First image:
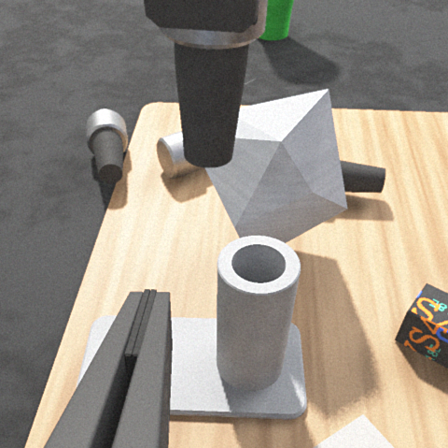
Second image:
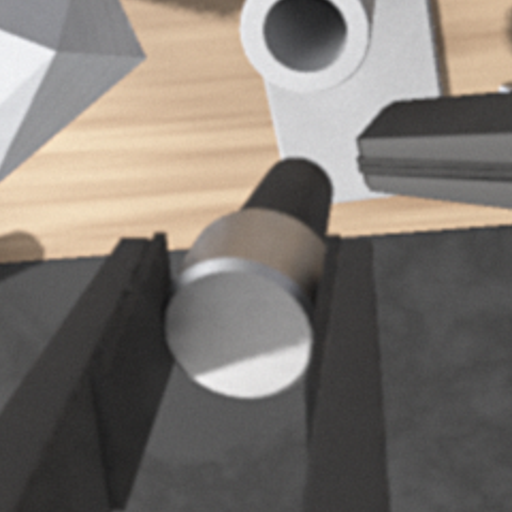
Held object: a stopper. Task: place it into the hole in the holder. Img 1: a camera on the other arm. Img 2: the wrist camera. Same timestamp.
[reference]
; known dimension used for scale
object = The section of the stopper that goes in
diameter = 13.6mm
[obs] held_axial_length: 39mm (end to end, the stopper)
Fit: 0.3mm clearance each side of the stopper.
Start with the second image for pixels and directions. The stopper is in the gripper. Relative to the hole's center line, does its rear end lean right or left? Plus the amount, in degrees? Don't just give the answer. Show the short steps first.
Leading end at [298, 189]
30 mm back along its center line: [255, 294]
If it were straight, that would be at [273, 298]
The difference has a component of 19.4 px left
At about 8.2 px/mm, that's 19.4 / 8.2 = 2.4 mm
Its rear end leans asin(2.4 / 30) = 5° that way, so its leading end points right
Answer: Left, 5°

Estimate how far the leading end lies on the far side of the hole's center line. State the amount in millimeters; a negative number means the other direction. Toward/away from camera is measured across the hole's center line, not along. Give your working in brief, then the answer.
The second image: leading end at [298, 189], hole at [305, 32]
The first image: leading end at [208, 155], hole at [258, 263]
Let g be the gap along the axis, d the offset away from the second image's camera, and s the offset to the right in the second image
s ≈ 4.9 mm
In the second image it looks 21.8 mm out along the axis: 0.34 g + 0.94 d - 0.04 s = 21.8
In the first image it looks 22.0 mm out along the axis: 0.7 g + 0.23 d - 0.67 s = 22.0
Solving: g = 32.3 mm, d = 11.7 mm
Answer: 11.7
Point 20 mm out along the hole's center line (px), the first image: [264, 202]
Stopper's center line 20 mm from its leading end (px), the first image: [210, 59]
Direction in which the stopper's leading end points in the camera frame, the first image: [-0.02, 0.73, 0.69]
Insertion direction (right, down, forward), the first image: [0.02, 0.67, 0.74]
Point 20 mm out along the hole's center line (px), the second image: [292, 76]
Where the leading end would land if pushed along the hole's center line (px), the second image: [317, 104]
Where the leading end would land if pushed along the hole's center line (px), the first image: [209, 260]
